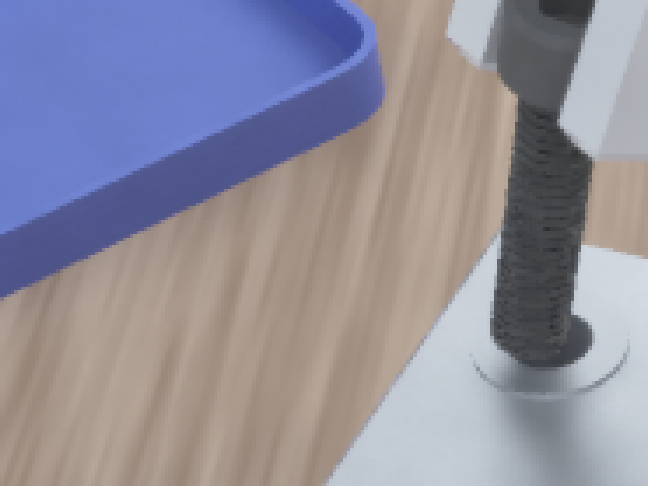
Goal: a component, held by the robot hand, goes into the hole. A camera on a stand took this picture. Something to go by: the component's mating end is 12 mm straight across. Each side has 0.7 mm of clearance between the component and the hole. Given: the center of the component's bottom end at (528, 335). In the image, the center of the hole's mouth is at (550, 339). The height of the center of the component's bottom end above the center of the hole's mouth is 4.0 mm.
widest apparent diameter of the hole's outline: 87 px
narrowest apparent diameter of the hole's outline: 58 px
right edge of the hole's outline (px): (593, 334)
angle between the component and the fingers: 20°
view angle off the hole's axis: 48°
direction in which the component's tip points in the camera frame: [-0.09, 0.66, 0.74]
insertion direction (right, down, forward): [0.10, 0.68, 0.73]
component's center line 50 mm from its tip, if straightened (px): (496, 59)
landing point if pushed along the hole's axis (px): (530, 354)
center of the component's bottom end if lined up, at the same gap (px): (548, 319)
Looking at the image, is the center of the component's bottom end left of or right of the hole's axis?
left
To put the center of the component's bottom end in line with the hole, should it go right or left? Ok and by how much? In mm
right, 3.2 mm
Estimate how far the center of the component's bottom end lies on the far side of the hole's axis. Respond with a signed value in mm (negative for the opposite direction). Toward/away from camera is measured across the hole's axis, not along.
-2.9
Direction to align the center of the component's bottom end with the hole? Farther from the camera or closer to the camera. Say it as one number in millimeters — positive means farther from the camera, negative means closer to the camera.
2.9
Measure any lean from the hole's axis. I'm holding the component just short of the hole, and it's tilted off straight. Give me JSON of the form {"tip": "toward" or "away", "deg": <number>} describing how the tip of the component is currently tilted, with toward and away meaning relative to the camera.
{"tip": "away", "deg": 2}
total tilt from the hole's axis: 11°
